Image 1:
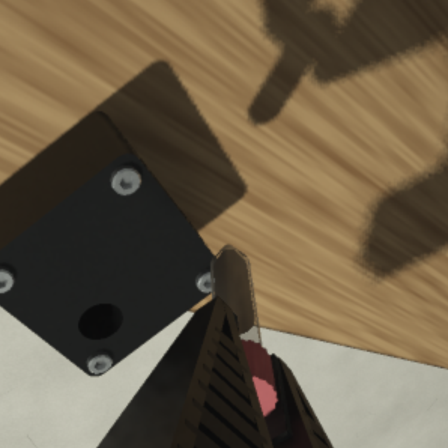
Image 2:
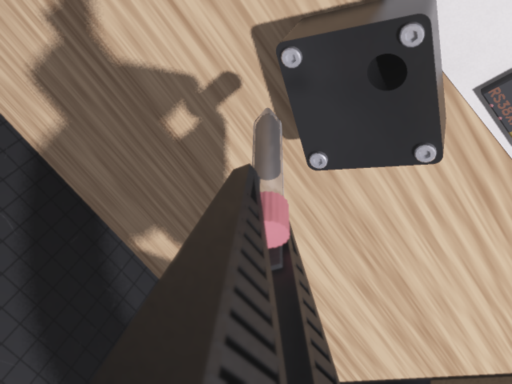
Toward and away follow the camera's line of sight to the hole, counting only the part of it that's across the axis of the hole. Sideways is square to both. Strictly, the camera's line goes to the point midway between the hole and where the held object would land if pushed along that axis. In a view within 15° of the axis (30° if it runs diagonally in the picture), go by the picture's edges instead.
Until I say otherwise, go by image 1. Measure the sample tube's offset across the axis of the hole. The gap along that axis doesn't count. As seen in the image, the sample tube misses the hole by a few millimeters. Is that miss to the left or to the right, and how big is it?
To the right, 38.2 mm
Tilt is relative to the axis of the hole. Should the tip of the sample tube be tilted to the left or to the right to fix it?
The tip should be tilted to the left.
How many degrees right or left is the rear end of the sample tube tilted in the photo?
18° left.
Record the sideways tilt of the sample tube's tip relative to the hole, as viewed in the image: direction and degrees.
Right, 18°
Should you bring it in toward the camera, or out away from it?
Out away from it
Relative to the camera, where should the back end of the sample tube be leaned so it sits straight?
Away from the camera
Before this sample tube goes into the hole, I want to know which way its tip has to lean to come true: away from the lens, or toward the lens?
Toward the lens
